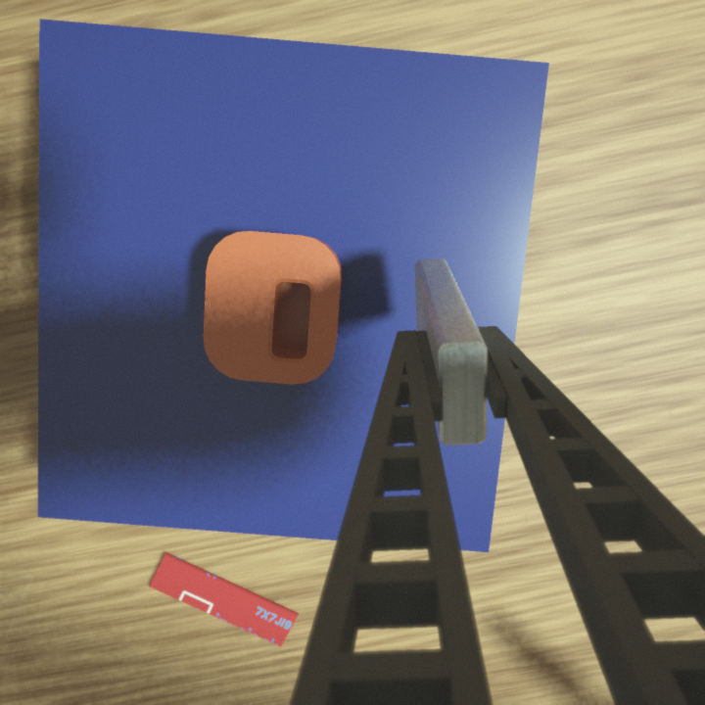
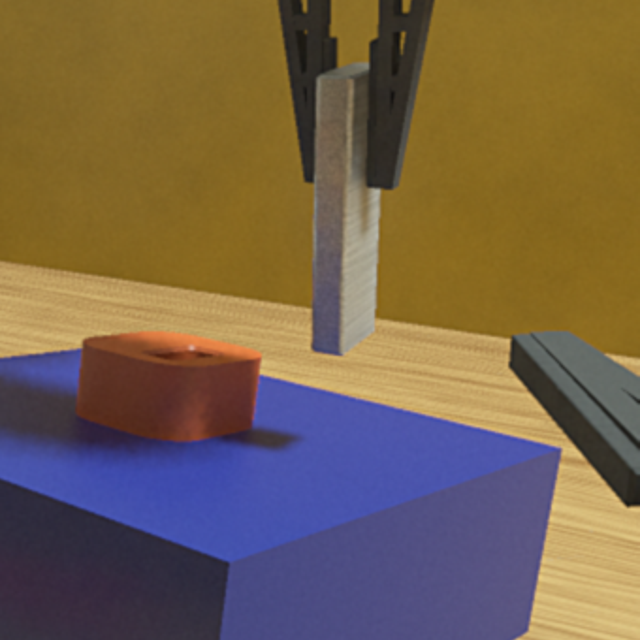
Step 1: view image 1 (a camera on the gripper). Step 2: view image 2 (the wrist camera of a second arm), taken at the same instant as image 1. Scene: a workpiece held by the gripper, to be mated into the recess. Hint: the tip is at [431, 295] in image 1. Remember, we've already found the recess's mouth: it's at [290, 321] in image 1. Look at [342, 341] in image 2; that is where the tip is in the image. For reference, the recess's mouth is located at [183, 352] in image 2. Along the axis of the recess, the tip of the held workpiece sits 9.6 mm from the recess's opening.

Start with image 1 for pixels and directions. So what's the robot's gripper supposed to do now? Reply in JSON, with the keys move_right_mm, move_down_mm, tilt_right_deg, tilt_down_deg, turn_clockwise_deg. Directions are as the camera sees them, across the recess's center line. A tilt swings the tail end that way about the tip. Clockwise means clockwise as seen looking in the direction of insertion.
{"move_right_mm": -40.4, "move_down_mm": 8.5, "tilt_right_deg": 1, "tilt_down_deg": -12, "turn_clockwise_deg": 8}
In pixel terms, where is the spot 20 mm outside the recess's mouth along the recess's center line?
[283, 330]
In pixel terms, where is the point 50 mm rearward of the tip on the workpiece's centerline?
[452, 363]
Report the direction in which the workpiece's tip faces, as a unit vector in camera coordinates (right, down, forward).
[0.02, -0.37, 0.93]
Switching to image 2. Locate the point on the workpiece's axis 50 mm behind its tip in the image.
[349, 140]
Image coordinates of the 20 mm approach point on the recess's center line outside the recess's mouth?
[191, 277]
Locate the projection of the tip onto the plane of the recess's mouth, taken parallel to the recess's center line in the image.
[337, 379]
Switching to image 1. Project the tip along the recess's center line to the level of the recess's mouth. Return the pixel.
[427, 292]
